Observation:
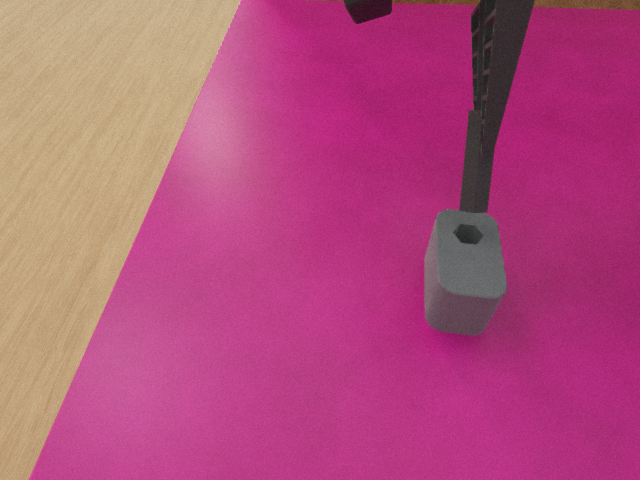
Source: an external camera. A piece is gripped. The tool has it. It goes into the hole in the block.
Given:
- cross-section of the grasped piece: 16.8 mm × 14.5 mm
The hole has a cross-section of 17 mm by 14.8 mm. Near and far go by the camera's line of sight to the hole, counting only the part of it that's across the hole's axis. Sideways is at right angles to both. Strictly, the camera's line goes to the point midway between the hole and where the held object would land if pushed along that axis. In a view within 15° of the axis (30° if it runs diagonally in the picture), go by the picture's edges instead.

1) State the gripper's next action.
Tilt the piece's top 13.5 degrees to the right and 29.0 degrees toward the viewer, pivoting on its tip. Roll it 21.1 degrees clockwise, as seen from its top. Move the piece 2 mm to the right and 5 mm toward the viewer. Then guide it straight in.
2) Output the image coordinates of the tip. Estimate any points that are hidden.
(473, 209)
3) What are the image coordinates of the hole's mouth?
(468, 234)
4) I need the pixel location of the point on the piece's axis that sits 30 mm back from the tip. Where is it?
(478, 154)
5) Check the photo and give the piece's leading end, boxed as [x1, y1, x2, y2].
[459, 206, 487, 213]
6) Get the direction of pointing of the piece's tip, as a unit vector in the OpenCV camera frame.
[0.00, 0.96, 0.29]
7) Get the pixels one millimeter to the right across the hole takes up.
1.8
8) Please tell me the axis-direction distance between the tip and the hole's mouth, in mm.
14 mm
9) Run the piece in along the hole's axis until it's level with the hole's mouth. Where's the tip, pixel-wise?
(466, 227)
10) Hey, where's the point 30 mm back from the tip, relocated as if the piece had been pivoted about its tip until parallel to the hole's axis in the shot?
(488, 167)
